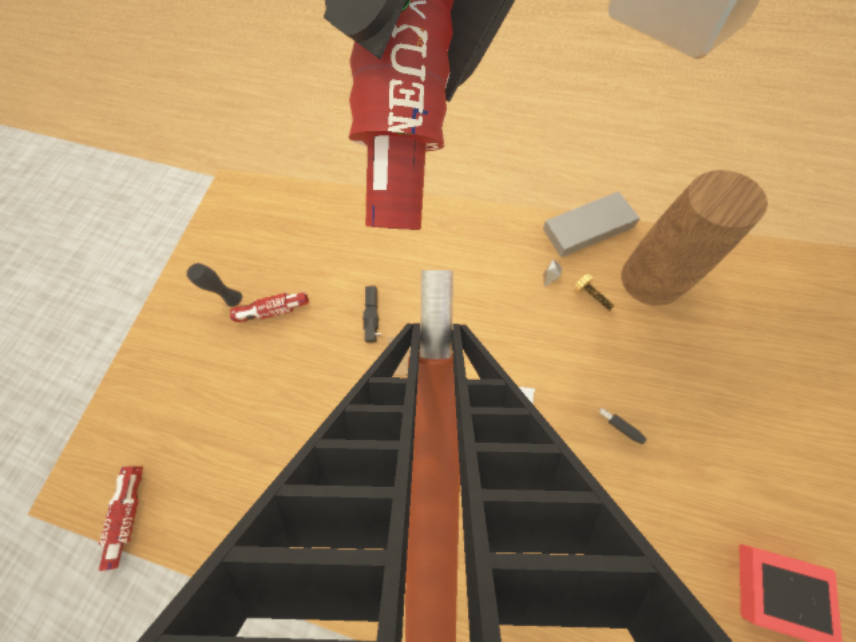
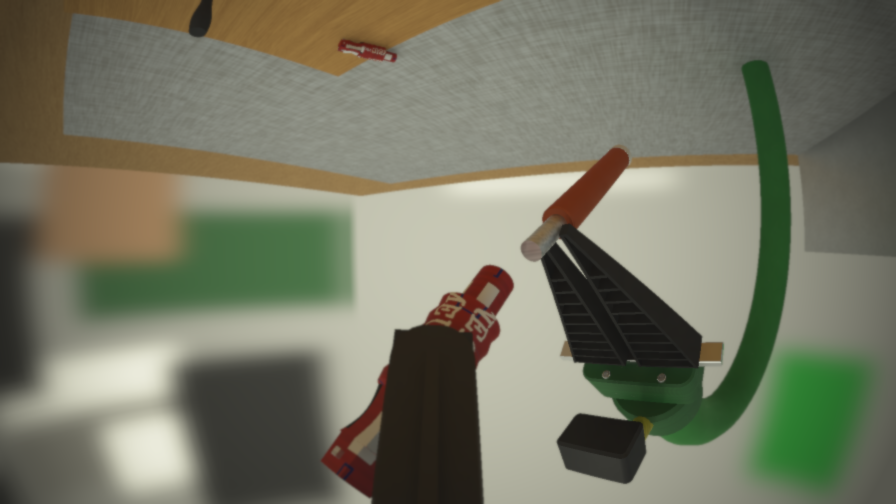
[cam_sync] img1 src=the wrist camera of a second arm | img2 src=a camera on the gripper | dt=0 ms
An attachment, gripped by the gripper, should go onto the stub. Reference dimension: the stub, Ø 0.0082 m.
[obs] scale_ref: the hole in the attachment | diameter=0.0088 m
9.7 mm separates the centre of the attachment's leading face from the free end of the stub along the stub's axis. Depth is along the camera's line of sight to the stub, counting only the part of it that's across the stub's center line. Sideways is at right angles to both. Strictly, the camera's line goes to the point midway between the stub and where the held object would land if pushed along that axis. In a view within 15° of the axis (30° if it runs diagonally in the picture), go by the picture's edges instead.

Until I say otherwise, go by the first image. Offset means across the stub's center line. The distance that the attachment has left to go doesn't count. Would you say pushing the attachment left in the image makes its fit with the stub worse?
Yes
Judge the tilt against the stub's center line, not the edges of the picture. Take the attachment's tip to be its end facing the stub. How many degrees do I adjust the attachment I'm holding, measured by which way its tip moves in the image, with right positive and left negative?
3°
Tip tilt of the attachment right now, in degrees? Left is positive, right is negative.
+3°
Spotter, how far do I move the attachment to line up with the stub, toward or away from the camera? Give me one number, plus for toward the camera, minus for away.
-3.7 mm
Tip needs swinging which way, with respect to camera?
Toward the camera.
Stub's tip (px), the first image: (437, 270)
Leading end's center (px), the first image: (393, 228)
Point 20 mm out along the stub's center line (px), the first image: (438, 188)
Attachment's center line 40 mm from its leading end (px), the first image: (401, 34)
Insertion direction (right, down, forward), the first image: [-0.02, 1.00, 0.10]
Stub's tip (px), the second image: (531, 251)
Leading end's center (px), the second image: (497, 279)
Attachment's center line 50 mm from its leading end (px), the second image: (410, 396)
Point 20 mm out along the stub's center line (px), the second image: (498, 283)
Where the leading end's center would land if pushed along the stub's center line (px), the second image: (511, 264)
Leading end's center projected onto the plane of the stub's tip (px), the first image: (393, 269)
